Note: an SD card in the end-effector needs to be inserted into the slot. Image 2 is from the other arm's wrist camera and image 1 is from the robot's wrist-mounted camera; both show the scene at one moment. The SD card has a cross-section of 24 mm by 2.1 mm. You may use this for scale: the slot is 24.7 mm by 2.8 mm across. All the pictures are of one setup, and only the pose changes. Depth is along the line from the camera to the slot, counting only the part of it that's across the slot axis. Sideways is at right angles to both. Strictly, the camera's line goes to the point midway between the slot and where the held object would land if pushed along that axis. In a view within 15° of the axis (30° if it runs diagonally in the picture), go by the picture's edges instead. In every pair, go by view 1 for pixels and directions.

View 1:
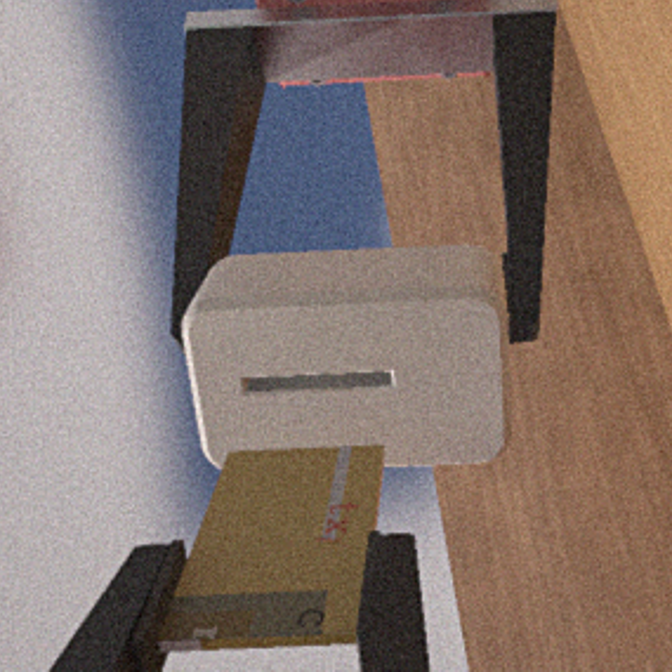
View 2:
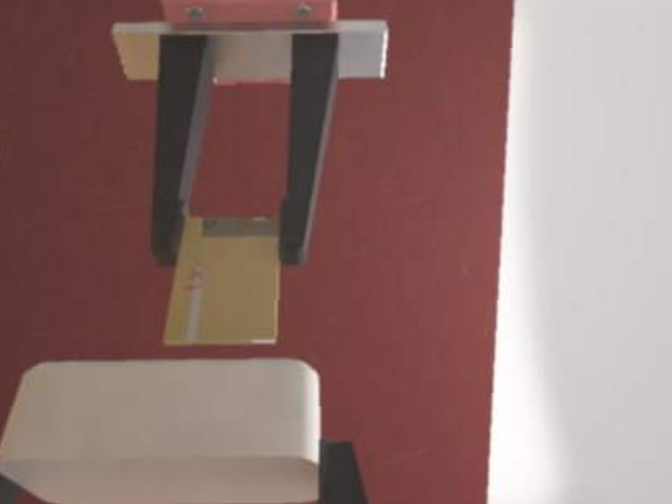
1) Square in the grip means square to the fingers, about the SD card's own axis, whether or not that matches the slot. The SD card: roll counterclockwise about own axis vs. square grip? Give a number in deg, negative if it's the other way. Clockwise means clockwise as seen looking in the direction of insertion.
0.0

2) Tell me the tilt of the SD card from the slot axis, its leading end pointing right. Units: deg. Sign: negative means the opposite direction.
0.0

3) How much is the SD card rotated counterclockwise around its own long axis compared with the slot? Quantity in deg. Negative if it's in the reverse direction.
0.0

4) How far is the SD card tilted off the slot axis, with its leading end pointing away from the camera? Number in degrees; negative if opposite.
0.0

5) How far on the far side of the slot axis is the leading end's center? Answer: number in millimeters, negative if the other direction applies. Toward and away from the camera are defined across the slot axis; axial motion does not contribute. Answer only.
4

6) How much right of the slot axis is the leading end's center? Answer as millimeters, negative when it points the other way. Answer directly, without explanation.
1
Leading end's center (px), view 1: (307, 452)
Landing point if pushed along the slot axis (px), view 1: (319, 405)

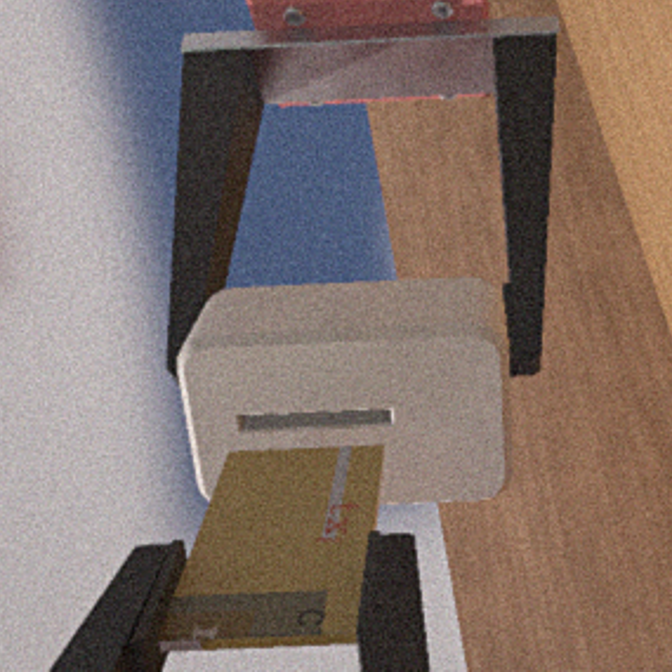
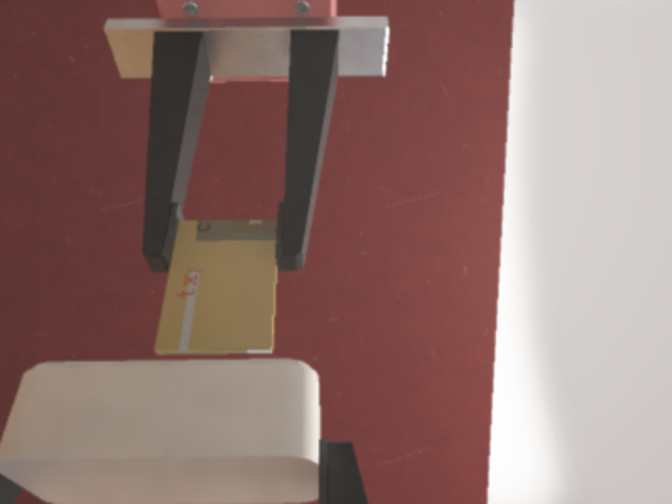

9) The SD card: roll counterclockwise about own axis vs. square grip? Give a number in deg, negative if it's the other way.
0.0

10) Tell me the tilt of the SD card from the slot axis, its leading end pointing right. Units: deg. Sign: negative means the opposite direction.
0.0

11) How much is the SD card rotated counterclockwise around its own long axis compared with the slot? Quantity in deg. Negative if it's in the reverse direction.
0.0

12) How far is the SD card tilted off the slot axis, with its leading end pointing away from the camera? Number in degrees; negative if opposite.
0.0

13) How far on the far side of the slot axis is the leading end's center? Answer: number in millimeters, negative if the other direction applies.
0

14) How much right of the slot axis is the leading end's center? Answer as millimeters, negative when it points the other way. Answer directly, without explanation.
0
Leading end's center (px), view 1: (307, 452)
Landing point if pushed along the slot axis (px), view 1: (315, 420)

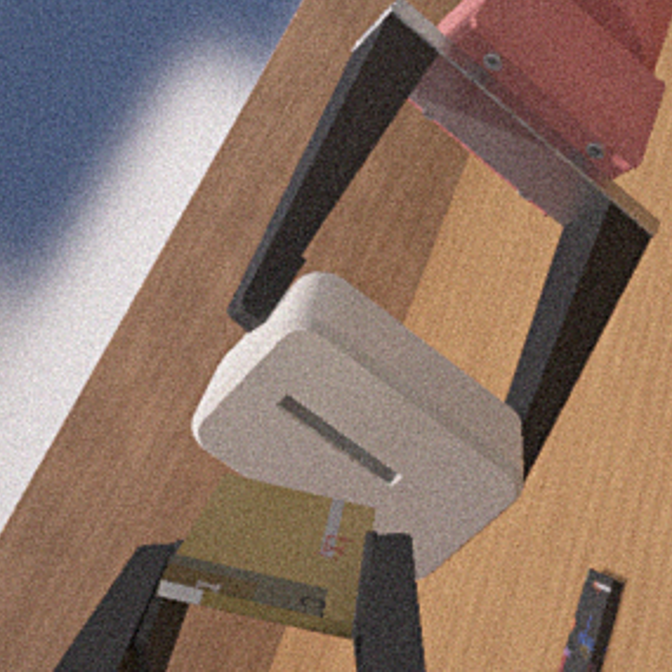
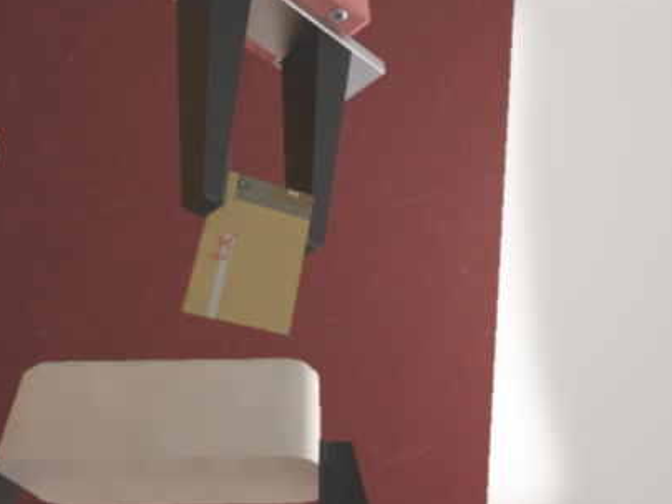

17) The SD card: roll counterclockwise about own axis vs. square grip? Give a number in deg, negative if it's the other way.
-17.0

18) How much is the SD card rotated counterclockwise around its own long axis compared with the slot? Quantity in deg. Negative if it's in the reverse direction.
27.0

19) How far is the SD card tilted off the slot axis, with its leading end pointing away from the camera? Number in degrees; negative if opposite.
22.3

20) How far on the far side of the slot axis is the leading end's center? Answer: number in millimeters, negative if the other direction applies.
-1

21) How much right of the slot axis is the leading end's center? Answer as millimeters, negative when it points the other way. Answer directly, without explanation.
-4
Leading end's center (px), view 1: (299, 496)
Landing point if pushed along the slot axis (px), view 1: (317, 433)

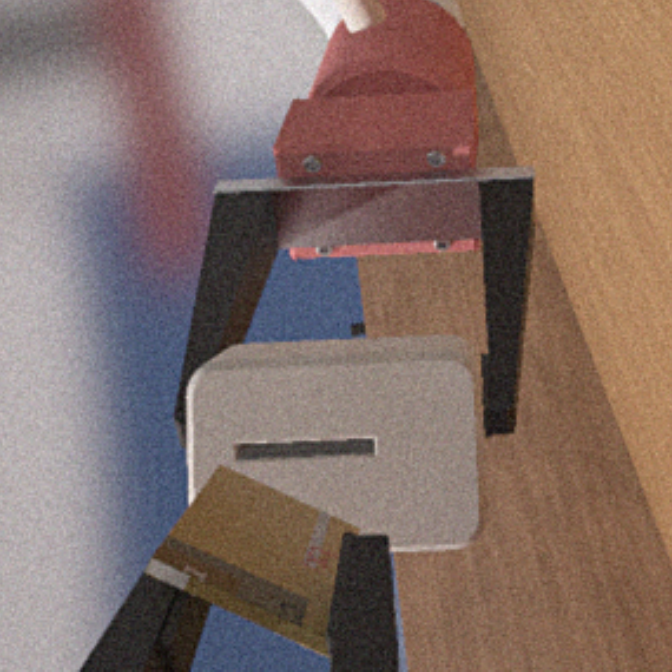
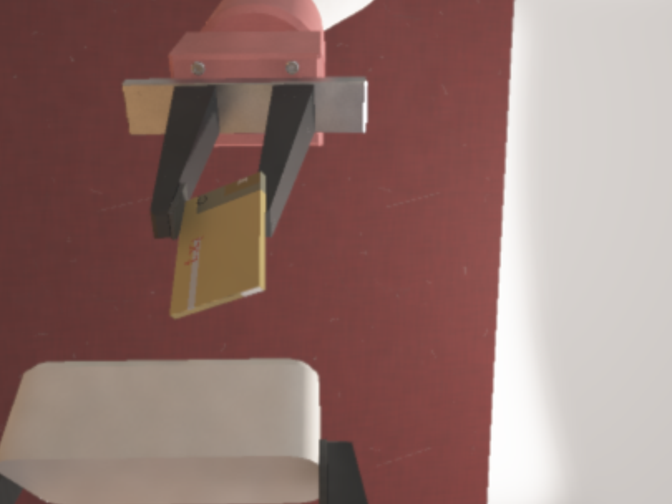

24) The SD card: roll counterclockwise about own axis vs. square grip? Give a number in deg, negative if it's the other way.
-27.3

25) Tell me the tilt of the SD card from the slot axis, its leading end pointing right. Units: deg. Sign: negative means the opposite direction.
-2.6

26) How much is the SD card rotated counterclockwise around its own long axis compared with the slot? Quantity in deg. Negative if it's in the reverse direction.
-27.3

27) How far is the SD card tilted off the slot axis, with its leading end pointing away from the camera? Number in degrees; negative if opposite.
1.8

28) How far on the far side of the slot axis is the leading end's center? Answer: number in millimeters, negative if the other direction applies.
1

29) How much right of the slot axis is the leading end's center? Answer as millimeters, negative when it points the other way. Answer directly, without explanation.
2
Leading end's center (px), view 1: (287, 502)
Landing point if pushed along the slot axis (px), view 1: (311, 460)
